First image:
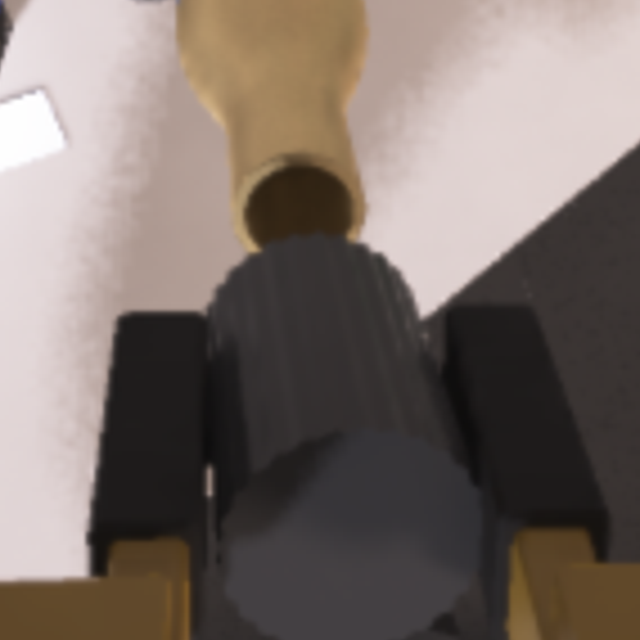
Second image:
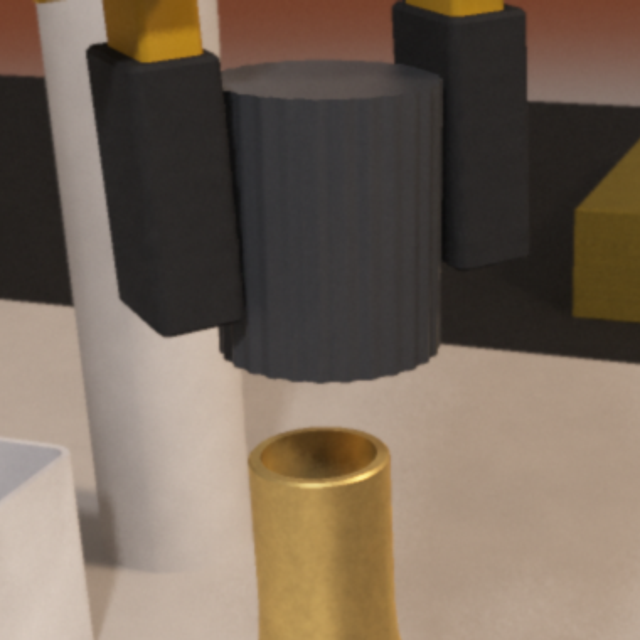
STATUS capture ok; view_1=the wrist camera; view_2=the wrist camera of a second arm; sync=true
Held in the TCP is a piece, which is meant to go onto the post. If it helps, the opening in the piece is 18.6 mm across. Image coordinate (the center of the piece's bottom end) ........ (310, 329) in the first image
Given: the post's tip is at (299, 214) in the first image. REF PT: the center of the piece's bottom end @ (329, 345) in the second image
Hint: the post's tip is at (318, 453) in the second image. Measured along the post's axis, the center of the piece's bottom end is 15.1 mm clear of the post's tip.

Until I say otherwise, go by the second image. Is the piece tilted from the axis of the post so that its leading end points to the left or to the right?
left
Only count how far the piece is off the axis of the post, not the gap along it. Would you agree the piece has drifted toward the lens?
Yes
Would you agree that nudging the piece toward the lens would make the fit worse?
Yes
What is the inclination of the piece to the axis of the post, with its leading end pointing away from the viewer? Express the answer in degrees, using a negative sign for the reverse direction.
-1
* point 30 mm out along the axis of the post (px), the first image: (325, 388)
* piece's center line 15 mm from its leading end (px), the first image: (330, 428)
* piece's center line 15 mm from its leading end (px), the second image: (327, 211)
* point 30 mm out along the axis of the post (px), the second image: (305, 203)
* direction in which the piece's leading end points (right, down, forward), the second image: [0.00, 0.92, 0.39]
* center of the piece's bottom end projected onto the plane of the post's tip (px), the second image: (335, 468)
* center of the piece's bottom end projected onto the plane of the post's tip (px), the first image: (298, 248)
